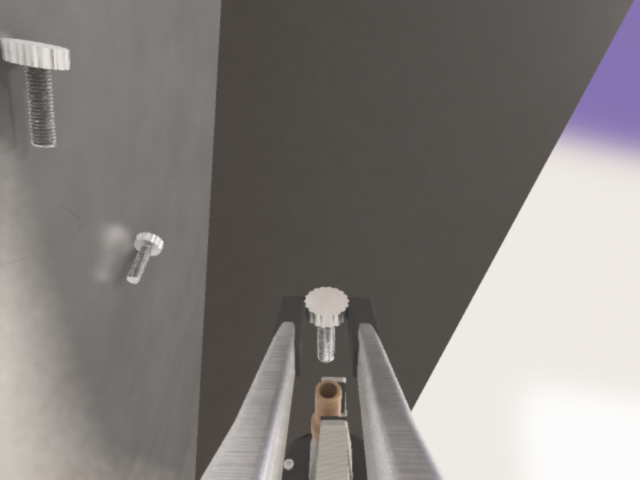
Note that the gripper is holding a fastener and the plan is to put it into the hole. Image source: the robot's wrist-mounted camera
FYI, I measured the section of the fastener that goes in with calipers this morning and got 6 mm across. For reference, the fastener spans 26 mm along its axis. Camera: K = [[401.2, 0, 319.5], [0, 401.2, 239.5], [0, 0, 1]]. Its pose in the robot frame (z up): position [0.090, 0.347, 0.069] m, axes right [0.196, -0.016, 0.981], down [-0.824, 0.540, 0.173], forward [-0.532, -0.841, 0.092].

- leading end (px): [325, 356]
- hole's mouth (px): [328, 390]
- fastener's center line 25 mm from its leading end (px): [326, 303]
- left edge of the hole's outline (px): [318, 390]
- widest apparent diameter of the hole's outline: 19 px
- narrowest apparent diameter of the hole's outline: 16 px
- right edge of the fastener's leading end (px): [334, 356]
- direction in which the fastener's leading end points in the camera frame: [0.00, 0.84, 0.54]
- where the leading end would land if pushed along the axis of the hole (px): [325, 361]
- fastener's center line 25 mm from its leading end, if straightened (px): [326, 303]
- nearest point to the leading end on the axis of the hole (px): [328, 384]
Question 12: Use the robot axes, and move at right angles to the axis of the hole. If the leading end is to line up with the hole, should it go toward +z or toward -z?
+z
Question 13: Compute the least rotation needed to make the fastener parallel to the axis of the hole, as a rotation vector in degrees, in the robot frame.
[0, 0, 0]
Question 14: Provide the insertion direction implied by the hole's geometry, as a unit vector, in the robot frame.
[-0.98, 0.00, 0.19]
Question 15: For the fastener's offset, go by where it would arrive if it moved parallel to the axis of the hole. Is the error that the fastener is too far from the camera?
Yes
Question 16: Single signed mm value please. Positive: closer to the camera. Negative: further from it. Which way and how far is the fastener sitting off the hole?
-12.0
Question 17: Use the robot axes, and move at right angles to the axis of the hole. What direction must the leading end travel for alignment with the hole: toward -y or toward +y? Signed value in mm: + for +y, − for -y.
12.1
